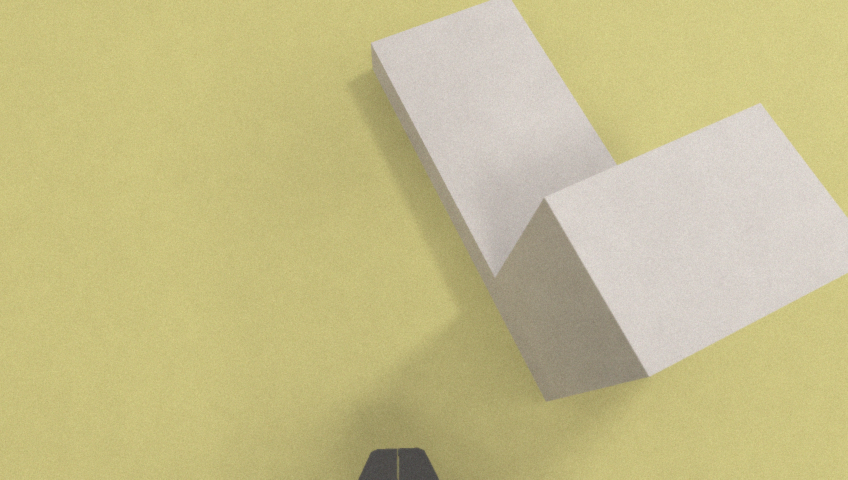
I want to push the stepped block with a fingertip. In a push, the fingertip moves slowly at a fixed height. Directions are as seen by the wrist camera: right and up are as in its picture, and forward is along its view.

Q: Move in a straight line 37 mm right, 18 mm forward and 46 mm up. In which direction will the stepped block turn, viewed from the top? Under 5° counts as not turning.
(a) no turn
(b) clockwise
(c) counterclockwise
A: a

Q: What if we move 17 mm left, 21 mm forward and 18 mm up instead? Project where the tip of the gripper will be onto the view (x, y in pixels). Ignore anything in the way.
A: (339, 360)

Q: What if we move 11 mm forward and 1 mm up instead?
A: (399, 435)

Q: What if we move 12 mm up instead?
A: (397, 403)

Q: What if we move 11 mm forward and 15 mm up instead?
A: (399, 381)

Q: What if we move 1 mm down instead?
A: (397, 457)
